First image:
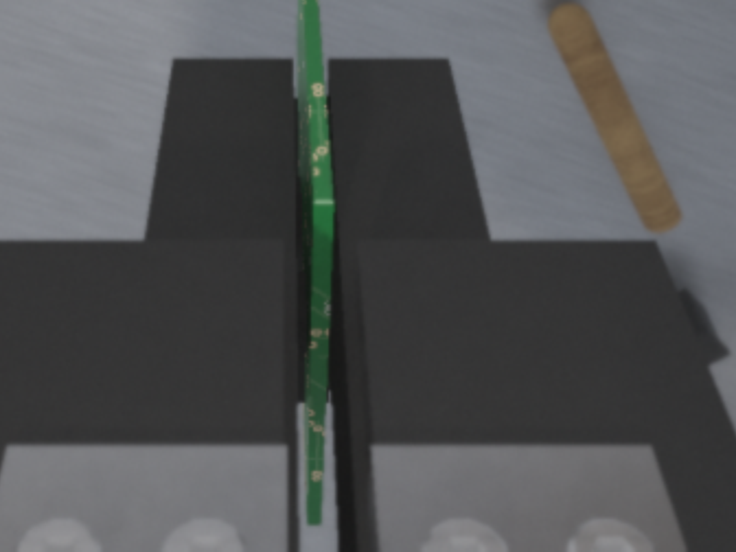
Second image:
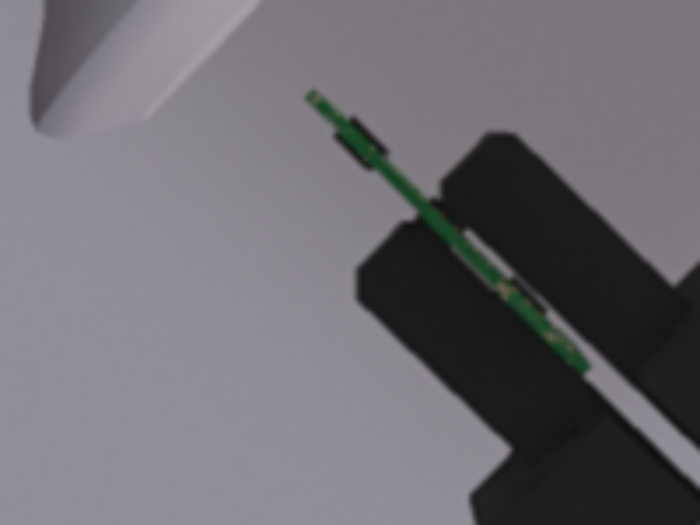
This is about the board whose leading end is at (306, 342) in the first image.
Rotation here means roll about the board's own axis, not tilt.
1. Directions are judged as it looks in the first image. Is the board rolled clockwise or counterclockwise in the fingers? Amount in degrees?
Counterclockwise, 1°

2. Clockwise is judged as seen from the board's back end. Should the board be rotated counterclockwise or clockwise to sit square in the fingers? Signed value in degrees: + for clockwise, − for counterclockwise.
1
